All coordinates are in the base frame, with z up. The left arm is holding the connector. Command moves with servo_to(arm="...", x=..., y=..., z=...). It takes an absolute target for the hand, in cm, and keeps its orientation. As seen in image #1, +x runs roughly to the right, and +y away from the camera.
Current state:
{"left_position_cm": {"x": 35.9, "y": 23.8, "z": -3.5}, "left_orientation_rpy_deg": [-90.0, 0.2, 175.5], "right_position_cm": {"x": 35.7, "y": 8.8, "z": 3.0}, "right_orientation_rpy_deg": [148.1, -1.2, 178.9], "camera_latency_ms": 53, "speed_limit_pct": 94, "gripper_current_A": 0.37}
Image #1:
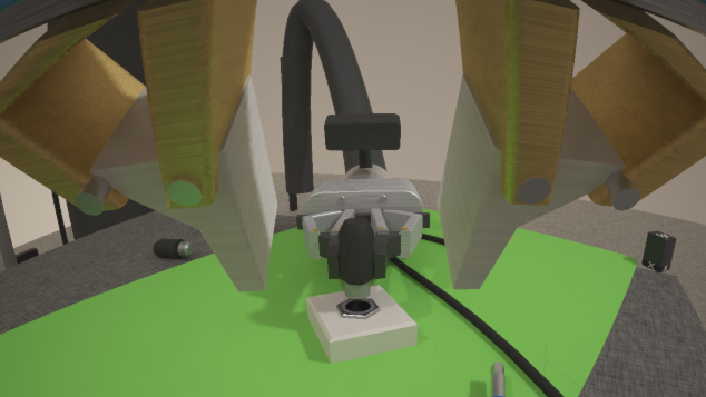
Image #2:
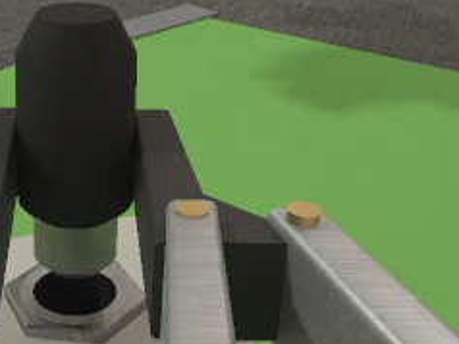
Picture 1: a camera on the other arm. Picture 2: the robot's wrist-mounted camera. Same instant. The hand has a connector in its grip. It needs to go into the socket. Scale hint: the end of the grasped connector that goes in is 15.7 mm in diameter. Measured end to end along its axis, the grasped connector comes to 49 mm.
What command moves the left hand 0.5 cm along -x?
servo_to(arm="left", x=35.4, y=23.8, z=-3.5)
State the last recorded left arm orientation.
[-90.0, 0.2, 175.5]
